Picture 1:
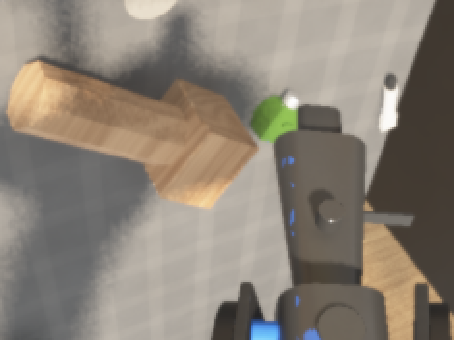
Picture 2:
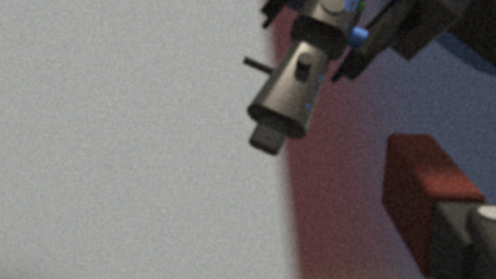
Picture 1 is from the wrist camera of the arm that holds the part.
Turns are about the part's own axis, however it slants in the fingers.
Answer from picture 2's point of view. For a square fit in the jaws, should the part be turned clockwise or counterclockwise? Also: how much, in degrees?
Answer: 15 degrees clockwise
